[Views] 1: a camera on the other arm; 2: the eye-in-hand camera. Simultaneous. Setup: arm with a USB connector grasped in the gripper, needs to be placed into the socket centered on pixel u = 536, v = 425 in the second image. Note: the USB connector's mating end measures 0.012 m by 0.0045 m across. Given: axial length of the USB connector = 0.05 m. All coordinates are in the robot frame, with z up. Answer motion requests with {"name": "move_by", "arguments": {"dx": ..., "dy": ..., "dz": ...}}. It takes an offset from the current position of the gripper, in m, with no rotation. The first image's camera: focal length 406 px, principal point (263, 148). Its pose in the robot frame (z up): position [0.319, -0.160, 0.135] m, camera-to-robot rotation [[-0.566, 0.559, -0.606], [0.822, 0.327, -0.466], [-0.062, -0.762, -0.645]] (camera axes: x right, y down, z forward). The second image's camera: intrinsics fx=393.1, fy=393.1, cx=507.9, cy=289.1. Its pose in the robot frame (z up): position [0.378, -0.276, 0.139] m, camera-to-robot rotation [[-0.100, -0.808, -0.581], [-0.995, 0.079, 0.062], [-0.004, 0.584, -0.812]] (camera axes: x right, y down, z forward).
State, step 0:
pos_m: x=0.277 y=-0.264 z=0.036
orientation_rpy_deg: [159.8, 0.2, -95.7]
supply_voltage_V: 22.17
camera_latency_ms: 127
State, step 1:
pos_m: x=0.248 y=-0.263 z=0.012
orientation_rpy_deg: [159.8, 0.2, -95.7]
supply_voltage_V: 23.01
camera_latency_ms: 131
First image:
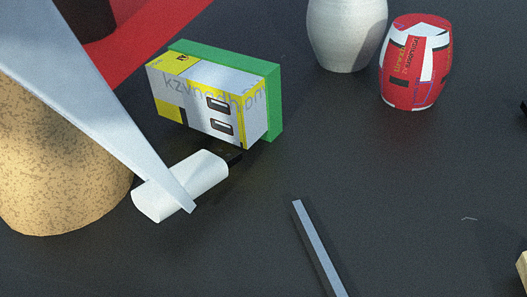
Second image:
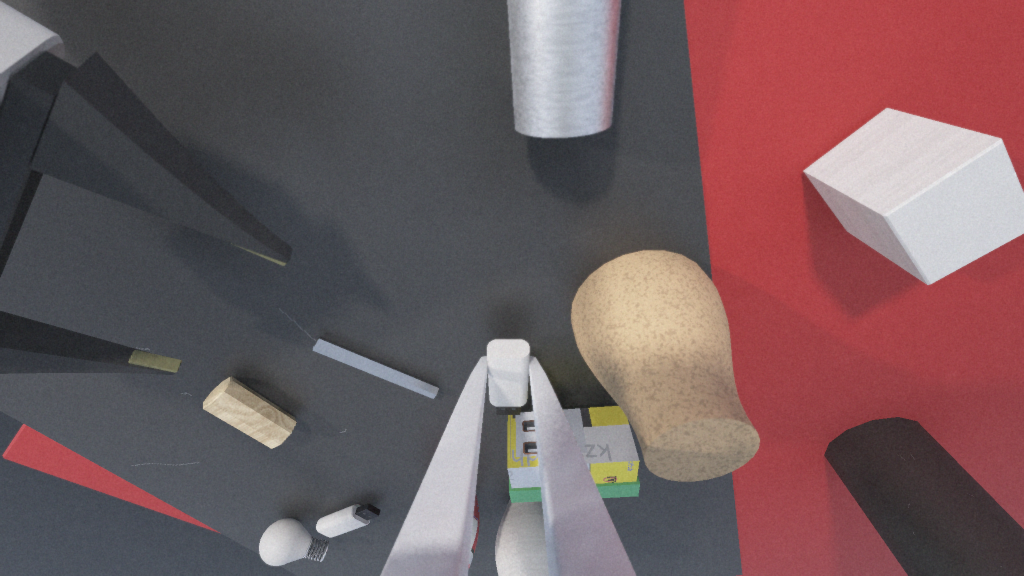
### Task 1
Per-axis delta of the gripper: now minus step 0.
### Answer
x=-0.029 y=0.001 z=-0.024
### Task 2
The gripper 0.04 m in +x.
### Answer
{"name": "move_by", "arguments": {"dx": 0.040, "dy": 0.000, "dz": 0.000}}
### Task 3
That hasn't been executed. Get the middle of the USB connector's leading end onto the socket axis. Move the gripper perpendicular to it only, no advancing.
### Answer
{"name": "move_by", "arguments": {"dx": 0.000, "dy": -0.013, "dz": 0.003}}
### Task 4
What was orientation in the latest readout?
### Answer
[159.8, 0.2, -95.7]
